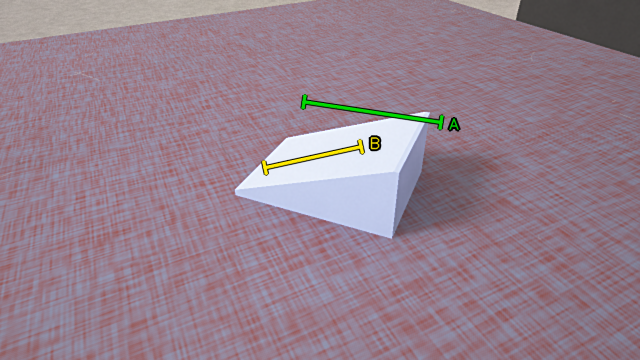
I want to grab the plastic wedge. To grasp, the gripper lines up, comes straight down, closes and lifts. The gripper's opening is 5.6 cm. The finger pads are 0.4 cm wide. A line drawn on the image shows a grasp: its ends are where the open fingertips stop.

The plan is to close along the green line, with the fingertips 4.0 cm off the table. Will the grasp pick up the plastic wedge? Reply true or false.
false

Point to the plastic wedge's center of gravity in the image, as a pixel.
[352, 168]
